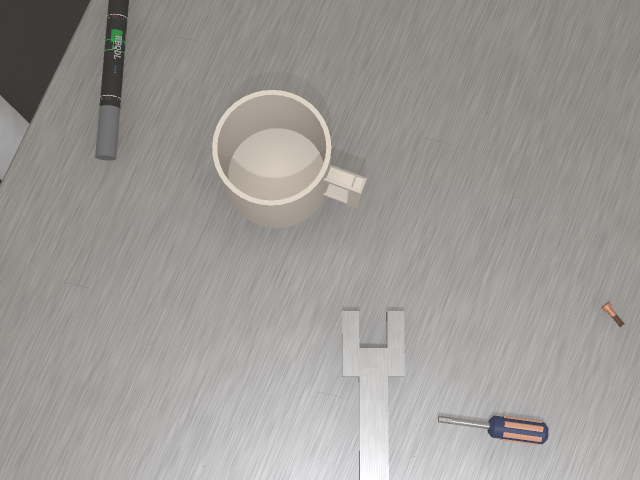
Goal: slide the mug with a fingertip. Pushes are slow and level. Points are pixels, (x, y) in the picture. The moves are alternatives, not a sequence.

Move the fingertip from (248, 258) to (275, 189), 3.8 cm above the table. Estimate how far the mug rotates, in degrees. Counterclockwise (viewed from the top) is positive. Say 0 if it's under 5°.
0

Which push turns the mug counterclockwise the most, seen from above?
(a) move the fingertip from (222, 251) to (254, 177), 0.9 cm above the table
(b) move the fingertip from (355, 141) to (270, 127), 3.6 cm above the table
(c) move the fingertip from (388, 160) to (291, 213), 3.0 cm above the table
(b)

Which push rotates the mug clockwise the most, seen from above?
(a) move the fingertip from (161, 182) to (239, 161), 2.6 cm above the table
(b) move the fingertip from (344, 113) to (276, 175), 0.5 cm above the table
(a)
